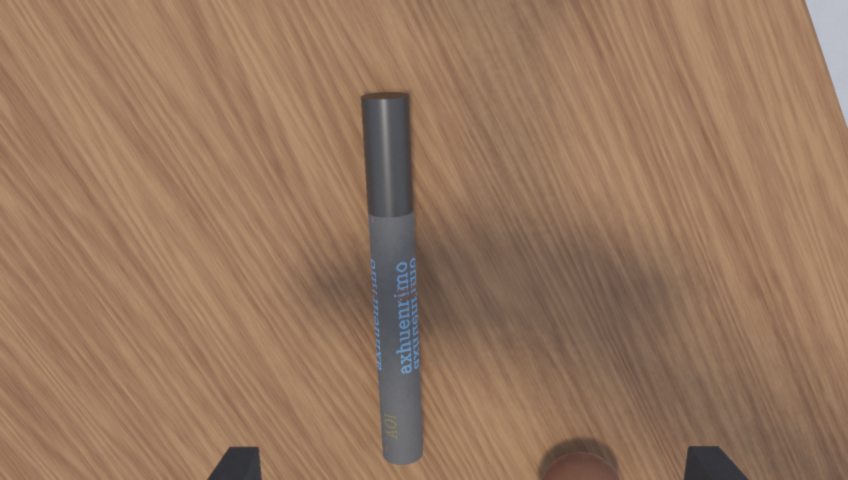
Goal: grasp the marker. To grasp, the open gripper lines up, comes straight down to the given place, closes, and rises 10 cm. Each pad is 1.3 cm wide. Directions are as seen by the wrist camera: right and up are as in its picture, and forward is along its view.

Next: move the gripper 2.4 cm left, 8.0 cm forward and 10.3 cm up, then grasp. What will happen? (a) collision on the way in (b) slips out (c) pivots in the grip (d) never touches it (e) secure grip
e

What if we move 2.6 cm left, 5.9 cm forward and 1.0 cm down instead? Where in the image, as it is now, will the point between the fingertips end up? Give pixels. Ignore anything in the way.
(374, 443)

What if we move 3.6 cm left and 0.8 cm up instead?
(315, 433)

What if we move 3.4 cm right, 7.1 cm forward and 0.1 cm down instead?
(564, 404)
